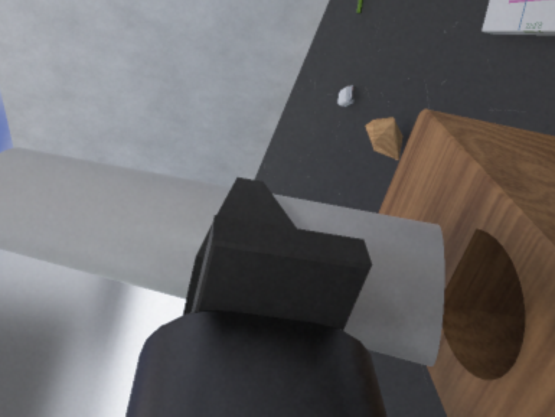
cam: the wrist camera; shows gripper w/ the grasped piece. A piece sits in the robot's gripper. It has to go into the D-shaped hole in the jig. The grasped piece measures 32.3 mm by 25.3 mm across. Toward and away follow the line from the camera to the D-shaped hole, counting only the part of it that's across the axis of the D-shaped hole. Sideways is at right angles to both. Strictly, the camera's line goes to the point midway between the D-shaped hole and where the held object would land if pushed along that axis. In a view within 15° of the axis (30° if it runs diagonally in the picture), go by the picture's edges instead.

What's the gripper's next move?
Tilt the piece's back end 4° toward the bottom of the picture and 24° to the near side, pivoting on its tip. Twist it 2° counterclockwise, as seen from its back end. Move the piece 1.0 mm to the near side. Then push it straight in.
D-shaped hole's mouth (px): x=474, y=298
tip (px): x=433, y=291
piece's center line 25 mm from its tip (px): x=333, y=268
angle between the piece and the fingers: 109°
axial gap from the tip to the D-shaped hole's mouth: 10.5 mm
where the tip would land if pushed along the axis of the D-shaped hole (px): x=472, y=297
